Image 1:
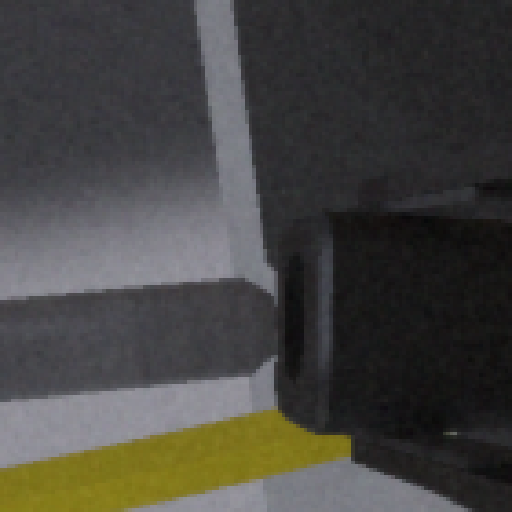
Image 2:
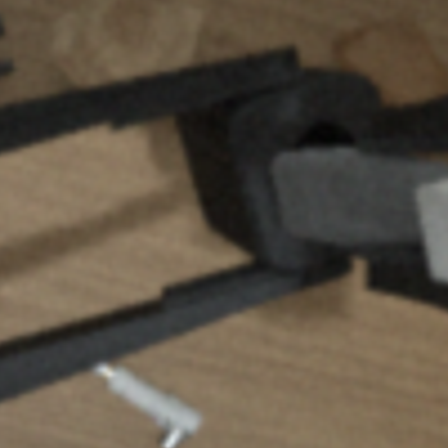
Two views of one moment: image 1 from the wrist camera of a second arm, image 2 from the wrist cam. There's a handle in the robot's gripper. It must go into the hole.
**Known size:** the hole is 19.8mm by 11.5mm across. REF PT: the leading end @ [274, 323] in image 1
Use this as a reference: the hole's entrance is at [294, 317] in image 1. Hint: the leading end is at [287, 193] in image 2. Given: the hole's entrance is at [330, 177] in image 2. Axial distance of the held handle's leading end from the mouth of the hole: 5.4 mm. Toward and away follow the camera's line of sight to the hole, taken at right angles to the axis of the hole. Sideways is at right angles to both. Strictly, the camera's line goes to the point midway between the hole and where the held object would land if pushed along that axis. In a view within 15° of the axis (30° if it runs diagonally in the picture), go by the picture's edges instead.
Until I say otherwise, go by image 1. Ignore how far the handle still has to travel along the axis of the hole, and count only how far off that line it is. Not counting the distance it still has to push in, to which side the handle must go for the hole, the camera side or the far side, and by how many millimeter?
To the far side, 9.7 mm.

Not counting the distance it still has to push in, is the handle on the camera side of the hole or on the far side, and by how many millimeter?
On the camera side, 9.7 mm.

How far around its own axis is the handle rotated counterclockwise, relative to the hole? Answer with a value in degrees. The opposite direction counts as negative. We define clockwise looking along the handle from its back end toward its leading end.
-5

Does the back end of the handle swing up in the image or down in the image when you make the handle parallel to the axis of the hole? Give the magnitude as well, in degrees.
7° up

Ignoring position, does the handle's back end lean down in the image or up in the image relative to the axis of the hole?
down

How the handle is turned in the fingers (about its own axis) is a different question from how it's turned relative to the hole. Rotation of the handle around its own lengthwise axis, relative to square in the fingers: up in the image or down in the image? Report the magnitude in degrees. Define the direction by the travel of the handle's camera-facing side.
14° up
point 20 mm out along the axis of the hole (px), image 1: [163, 314]
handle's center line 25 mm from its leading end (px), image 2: [334, 196]
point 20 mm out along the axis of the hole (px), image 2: [372, 192]
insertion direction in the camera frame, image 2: [-0.26, -0.13, 0.96]
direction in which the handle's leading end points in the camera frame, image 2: [-0.24, -0.02, 0.97]
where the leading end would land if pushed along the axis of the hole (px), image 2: [277, 189]
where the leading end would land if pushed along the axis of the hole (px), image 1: [310, 324]

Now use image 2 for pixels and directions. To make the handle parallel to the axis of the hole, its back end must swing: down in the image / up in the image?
down

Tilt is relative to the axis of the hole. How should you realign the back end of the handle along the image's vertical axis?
Tilt it down
